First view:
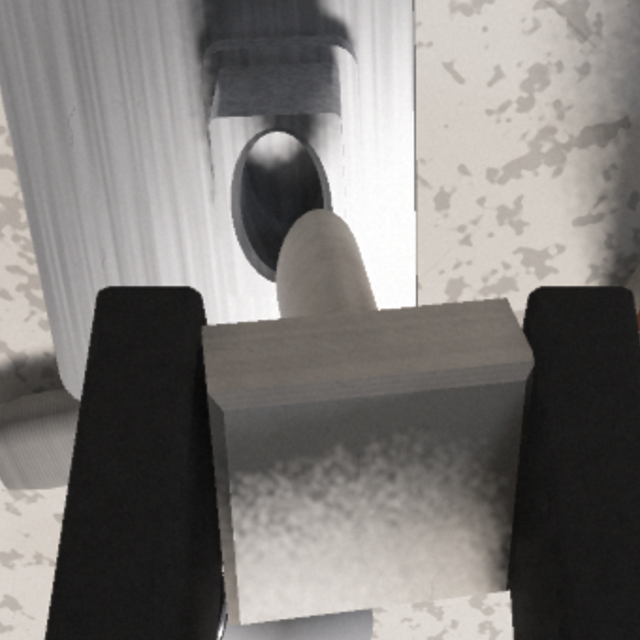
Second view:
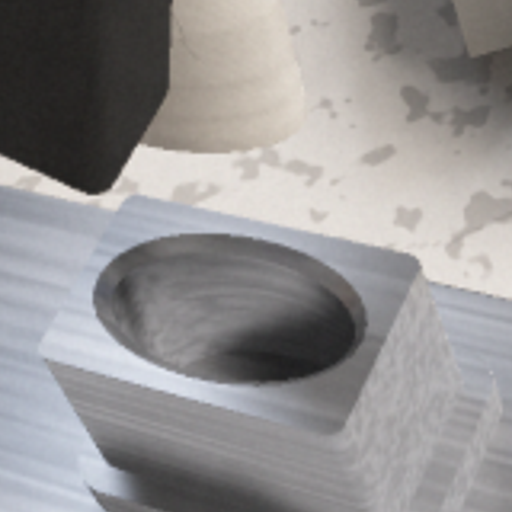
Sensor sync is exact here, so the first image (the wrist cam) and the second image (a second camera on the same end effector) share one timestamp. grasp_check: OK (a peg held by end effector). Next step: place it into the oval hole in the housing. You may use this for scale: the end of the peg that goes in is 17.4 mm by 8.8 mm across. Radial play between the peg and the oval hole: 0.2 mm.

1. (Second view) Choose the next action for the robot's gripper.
Swing the peg's tail end 6 degrees left and 5 degrees towards the camera, pivoting on its tip. Move the peg 2.9 mm left and 3.1 mm towards the camera. Then push it straight in.
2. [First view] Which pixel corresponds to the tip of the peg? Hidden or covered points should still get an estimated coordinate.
[319, 283]
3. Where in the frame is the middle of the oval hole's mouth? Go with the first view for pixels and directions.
[281, 209]
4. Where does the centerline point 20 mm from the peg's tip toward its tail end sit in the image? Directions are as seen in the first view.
[350, 407]
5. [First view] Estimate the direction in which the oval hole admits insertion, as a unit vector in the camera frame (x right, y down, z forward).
[-0.03, -0.56, 0.83]
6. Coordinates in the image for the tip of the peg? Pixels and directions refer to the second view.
[180, 102]
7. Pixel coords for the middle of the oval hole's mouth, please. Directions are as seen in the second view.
[225, 306]
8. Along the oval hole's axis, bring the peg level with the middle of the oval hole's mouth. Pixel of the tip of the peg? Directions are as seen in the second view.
[250, 255]
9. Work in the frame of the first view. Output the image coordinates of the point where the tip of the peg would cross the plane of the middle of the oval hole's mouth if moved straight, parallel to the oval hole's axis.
[319, 206]
